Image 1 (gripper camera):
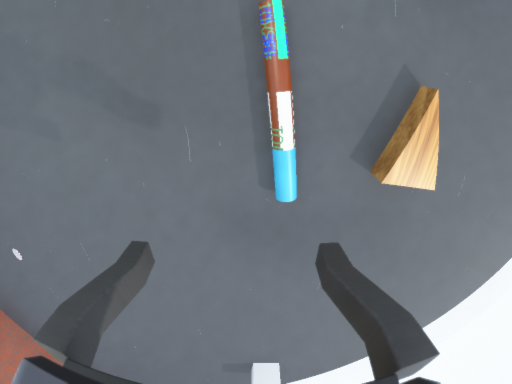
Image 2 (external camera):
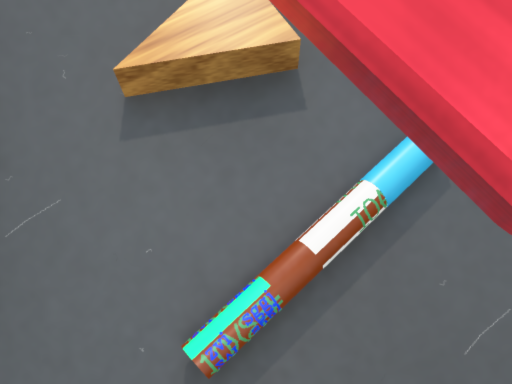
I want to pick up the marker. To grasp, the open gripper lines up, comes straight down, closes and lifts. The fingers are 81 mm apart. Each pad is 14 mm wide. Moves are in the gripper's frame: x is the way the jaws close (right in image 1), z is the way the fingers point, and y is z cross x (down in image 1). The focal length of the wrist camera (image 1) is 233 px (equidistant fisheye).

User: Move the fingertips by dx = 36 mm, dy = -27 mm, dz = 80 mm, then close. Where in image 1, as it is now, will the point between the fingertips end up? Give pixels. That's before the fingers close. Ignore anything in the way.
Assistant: (289, 148)

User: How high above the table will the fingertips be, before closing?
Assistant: 5 mm

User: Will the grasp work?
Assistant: Yes.
